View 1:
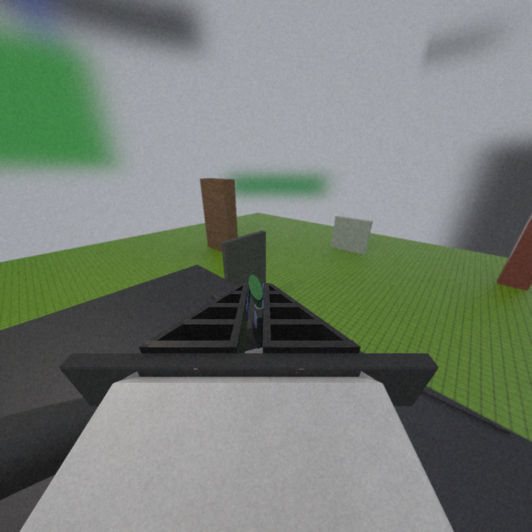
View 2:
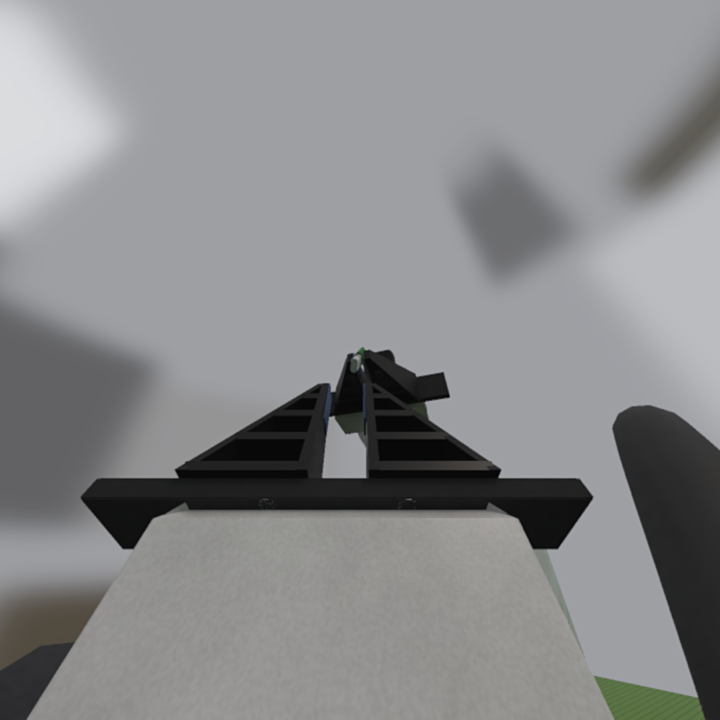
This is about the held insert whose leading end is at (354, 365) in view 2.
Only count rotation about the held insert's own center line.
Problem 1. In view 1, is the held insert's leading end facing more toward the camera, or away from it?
away

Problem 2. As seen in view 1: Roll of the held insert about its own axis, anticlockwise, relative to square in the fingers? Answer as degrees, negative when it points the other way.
19

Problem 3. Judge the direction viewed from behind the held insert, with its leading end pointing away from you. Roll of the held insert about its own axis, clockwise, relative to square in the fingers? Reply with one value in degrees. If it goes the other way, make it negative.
-19

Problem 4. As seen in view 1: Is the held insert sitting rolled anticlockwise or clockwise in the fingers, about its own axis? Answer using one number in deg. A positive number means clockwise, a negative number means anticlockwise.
-19

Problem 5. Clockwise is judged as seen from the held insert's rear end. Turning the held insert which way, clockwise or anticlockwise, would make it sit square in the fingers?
clockwise
